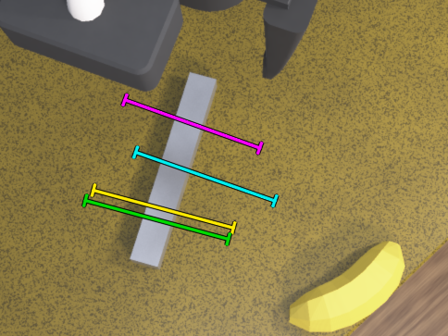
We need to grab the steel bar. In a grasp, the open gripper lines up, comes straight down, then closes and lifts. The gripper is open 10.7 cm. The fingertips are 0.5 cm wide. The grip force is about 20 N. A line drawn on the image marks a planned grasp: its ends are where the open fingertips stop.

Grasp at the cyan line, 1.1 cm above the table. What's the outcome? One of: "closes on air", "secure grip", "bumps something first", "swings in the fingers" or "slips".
secure grip
